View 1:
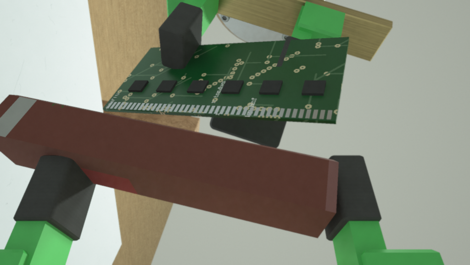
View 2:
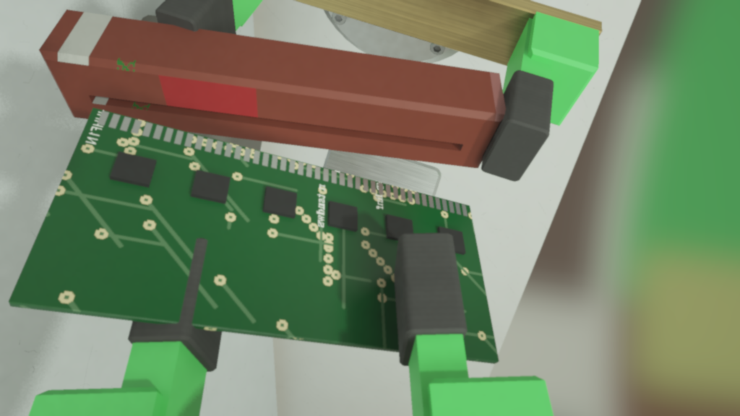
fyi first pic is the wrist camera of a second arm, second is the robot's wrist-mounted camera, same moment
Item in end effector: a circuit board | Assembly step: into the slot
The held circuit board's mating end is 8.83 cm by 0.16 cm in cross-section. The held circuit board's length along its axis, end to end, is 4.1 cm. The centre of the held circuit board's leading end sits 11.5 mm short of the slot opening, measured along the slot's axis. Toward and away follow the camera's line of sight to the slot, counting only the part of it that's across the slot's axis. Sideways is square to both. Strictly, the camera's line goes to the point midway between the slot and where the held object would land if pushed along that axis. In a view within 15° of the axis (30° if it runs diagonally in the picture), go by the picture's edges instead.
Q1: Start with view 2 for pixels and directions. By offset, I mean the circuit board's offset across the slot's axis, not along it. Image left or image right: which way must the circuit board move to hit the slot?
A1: Image left
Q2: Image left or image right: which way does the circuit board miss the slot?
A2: Image right
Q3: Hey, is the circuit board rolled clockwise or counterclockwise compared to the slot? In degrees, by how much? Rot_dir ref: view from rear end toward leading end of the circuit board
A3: Clockwise, 16°
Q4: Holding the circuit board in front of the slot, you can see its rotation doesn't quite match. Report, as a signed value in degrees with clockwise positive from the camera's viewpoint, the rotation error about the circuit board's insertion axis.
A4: +16 degrees
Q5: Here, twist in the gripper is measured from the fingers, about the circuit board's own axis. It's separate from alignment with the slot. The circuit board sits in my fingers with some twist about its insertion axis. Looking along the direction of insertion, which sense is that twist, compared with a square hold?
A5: Clockwise
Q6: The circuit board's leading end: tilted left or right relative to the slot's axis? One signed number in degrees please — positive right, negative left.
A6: -4
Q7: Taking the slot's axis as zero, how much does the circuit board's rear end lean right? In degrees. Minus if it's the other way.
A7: +4
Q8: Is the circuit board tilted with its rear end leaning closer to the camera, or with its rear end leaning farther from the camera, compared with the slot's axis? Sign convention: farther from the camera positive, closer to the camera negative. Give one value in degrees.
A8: -2
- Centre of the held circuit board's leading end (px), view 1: [199, 115]
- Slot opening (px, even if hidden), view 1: [166, 138]
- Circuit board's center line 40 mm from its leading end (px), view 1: [235, 45]
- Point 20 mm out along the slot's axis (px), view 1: [187, 94]
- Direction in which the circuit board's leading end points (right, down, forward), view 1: [-0.31, 0.76, -0.58]
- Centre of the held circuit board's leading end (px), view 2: [307, 165]
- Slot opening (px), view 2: [283, 124]
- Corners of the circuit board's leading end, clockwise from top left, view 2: [105, 110], [462, 203], [459, 206], [105, 115]
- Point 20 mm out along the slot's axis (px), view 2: [269, 190]
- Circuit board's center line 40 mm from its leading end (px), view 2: [298, 333]
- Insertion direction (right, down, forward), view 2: [0.04, -0.82, 0.57]
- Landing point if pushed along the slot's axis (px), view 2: [313, 128]
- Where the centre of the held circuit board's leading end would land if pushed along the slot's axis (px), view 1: [188, 142]
